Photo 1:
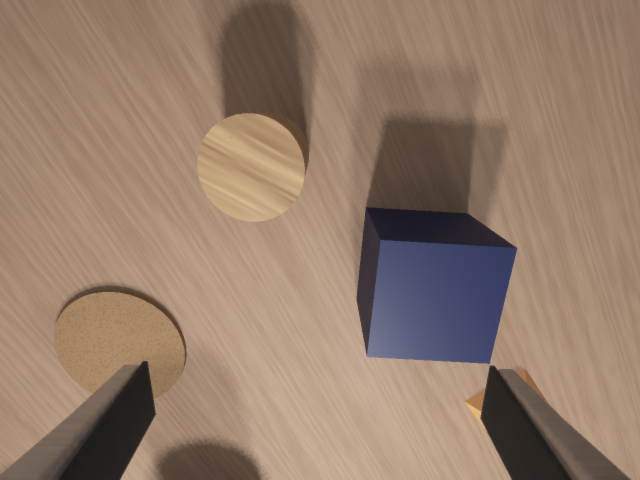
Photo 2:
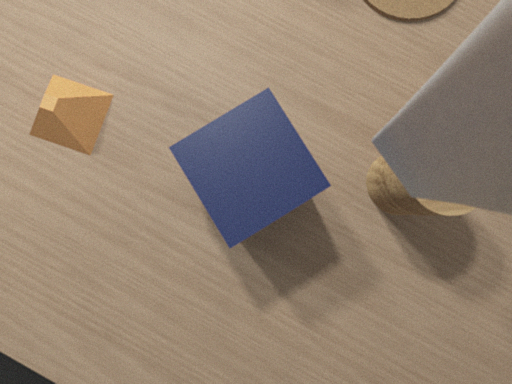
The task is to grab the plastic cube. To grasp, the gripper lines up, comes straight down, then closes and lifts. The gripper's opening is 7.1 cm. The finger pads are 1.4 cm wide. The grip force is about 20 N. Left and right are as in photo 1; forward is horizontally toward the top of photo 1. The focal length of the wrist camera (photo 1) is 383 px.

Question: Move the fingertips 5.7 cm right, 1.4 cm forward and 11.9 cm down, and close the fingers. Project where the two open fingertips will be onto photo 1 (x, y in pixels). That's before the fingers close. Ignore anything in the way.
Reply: (363, 201) and (507, 202)

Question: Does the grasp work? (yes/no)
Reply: no
